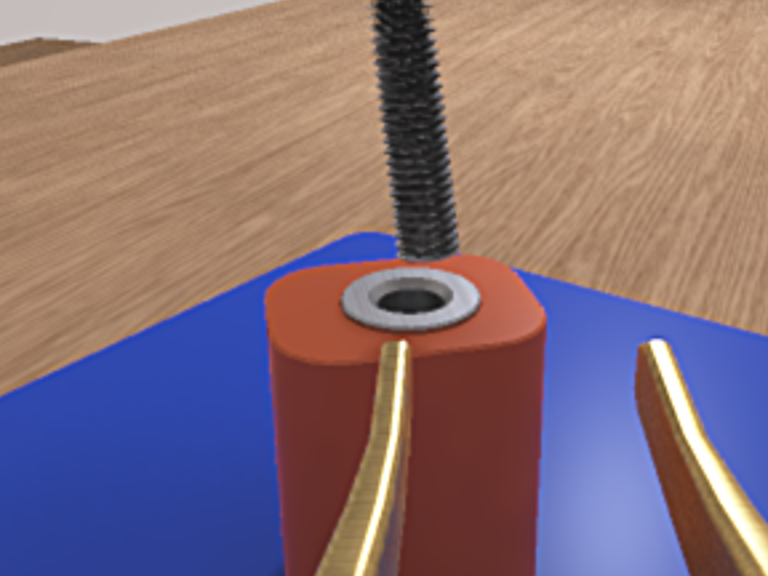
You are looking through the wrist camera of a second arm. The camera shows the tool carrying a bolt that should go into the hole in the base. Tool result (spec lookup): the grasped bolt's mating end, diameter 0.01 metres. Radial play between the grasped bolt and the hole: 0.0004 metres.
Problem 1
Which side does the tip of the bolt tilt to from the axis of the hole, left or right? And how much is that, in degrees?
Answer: Right, 6.0 deg

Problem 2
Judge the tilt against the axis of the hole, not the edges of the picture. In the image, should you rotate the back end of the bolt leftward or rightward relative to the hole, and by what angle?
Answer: Rightward, 6.0°

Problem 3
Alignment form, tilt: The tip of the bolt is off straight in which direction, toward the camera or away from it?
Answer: The tip is off straight by 5.1° toward the camera.

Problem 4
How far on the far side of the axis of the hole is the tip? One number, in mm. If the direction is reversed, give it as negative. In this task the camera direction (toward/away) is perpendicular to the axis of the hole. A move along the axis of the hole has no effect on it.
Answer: -4.2

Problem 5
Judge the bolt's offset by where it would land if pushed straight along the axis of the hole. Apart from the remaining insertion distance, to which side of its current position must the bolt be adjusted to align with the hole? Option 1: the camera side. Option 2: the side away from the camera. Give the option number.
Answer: 2
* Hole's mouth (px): (410, 294)
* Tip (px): (428, 253)
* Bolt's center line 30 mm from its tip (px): (405, 54)
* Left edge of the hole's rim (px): (376, 295)
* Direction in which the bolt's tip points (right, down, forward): [0.10, 0.96, 0.27]
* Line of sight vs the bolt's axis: 72.3 deg
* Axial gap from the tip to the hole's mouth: 8.9 mm
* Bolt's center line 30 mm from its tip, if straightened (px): (427, 55)
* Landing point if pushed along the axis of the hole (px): (429, 306)
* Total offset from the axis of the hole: 5.1 mm
